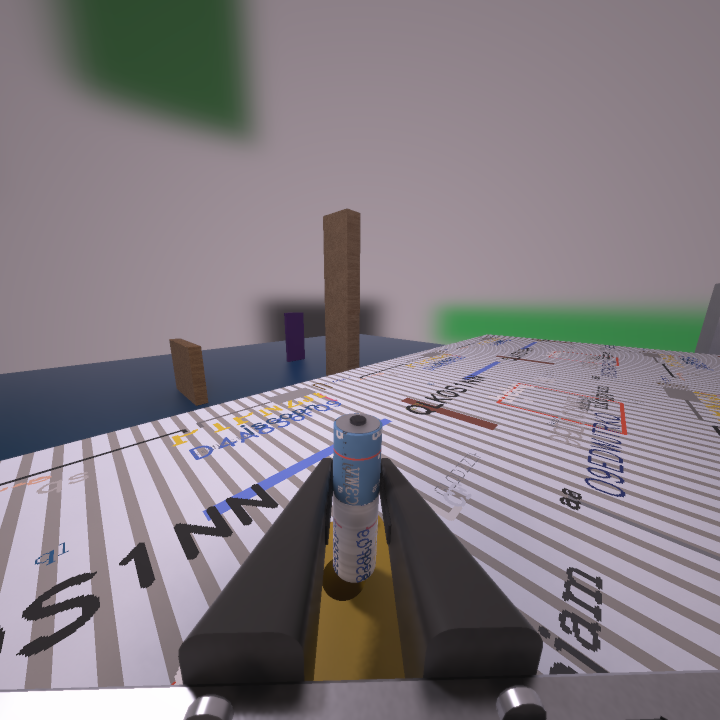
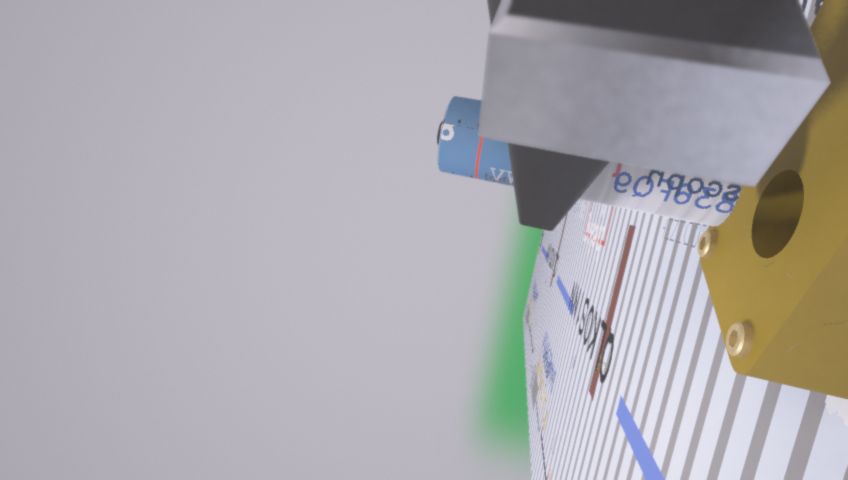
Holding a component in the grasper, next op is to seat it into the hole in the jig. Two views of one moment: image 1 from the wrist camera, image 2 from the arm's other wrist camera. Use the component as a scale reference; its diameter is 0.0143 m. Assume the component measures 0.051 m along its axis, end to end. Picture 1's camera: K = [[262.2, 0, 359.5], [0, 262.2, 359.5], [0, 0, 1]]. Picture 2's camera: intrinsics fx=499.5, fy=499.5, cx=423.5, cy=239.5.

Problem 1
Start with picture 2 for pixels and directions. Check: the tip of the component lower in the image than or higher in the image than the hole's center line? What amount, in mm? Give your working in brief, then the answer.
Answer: Tip at (727, 186), hole at (775, 214)
Gap along the axis ≈ 7.7 mm
Pushed straight in, it lands at (775, 194)
Its miss has a component of 19.2 px up in the image
Scale that way ≈ 6.09 px/mm
Offset = 19.2 / 6.09 = 3.2 mm
=> Higher, 3.2 mm
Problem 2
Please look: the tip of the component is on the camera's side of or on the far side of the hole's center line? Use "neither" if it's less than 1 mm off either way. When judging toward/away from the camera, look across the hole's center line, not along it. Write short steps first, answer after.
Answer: Picture 2: tip at (727, 186), hole at (775, 214)
Picture 1: tip at (354, 561), hole at (343, 576)
Let g be the gap along the axis, d the offset away from picture 2's camera, and s the offset downward in picture 2
s ≈ -3.2 mm
In picture 2 it looks 7.8 mm out along the axis: 0.91 g + 0.42 d + 0.01 s = 7.8
In picture 1 it looks 3.5 mm across the axis (right is positive): 0.78 d - 0.63 s = 3.5
Solving: g = 7.7 mm, d = 1.9 mm
=> Far side
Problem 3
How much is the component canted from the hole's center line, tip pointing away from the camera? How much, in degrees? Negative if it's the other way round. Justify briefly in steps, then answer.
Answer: If it were straight, the component would be seen about 70° from end-on
It's seen about 71° from end-on
Its tail end leans 71 - 70 = 1° away from the camera, so its tip points towards the camera
=> -1
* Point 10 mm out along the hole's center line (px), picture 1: (343, 552)
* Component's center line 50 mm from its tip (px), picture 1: (358, 422)
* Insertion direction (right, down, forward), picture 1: [-0.01, 0.97, 0.22]
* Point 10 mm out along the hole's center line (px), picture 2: (712, 202)
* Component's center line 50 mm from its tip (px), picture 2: (446, 134)
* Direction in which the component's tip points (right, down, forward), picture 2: [0.96, 0.22, -0.17]
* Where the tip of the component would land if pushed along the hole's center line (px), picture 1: (354, 579)
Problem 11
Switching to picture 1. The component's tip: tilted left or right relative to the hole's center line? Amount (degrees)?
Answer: Left, 1 degree
